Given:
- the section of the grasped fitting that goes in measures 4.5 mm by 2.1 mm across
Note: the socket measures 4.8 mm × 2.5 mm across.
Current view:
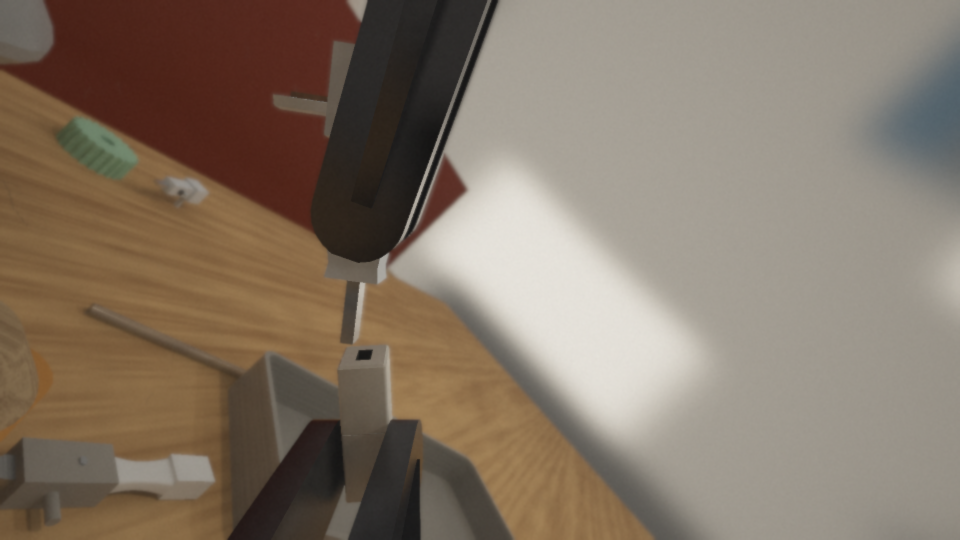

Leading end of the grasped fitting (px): (349, 340)
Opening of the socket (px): (364, 354)
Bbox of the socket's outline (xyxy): [355, 349, 373, 360]
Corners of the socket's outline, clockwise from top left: (358, 350), (373, 349), (370, 359), (355, 360)
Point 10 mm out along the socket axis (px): (361, 296)
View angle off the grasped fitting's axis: 74°
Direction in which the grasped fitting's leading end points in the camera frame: [-0.14, 0.98, 0.10]
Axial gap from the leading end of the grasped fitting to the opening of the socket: 2.7 mm
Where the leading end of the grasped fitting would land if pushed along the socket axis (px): (350, 356)
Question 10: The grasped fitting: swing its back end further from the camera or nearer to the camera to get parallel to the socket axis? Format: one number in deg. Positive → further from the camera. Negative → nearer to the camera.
-3
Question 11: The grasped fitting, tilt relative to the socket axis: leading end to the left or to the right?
Left
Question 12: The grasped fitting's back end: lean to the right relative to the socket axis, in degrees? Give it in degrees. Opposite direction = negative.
9
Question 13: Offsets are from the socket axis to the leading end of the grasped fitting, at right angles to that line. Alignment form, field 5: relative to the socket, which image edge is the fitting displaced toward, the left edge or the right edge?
Left edge
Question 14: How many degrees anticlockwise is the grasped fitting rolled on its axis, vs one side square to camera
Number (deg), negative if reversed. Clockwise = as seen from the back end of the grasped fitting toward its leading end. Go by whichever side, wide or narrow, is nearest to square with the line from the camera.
-12
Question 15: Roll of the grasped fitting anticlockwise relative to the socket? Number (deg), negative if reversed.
-6
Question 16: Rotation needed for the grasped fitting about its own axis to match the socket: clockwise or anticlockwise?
Anticlockwise
